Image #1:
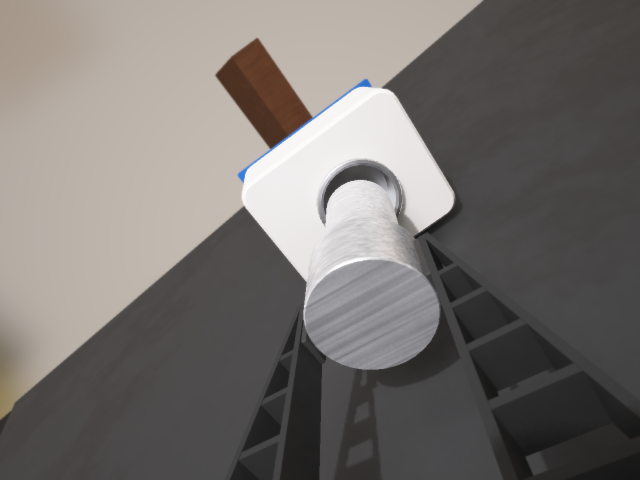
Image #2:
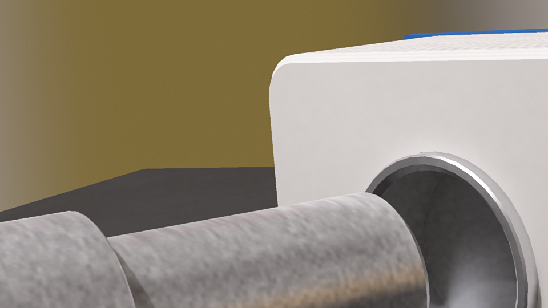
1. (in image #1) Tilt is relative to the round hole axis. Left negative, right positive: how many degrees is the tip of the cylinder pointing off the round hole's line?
9°
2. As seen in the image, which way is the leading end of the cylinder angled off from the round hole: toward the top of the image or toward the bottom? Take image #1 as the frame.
top
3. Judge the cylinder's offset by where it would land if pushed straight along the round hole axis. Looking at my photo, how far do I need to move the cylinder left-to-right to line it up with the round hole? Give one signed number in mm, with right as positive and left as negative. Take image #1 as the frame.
+2.5 mm
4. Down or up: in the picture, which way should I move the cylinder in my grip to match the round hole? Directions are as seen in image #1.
up
